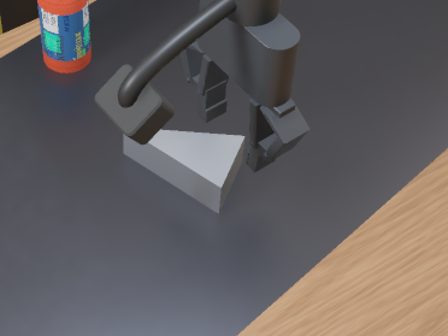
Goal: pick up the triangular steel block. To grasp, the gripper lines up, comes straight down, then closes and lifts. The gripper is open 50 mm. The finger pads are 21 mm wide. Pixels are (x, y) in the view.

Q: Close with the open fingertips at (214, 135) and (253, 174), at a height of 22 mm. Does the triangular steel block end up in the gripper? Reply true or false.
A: false
